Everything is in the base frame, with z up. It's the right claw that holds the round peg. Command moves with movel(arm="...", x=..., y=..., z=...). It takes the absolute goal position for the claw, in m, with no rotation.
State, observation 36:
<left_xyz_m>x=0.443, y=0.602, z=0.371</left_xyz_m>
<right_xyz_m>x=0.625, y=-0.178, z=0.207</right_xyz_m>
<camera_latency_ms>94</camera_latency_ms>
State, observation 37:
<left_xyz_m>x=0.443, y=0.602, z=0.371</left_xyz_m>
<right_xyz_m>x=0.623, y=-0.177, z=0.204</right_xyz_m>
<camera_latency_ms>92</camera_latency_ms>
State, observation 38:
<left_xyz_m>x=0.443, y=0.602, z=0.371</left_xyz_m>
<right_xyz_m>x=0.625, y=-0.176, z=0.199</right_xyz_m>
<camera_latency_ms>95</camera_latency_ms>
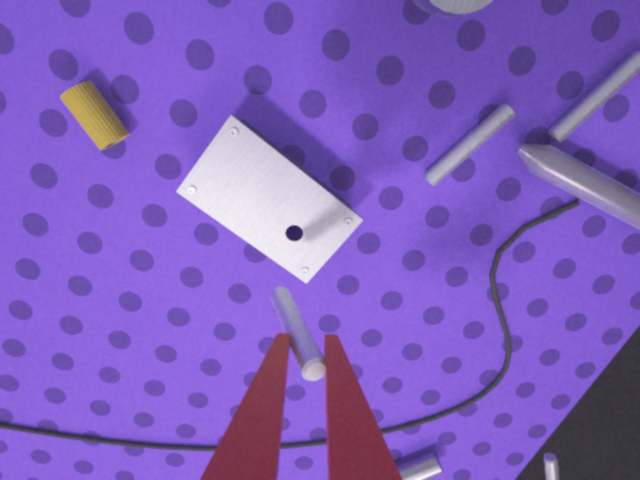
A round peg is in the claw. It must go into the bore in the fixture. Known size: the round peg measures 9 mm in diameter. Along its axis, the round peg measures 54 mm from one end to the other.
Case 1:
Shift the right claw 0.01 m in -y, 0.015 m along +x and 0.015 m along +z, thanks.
movel(arm="right", x=0.640, y=-0.186, z=0.214)
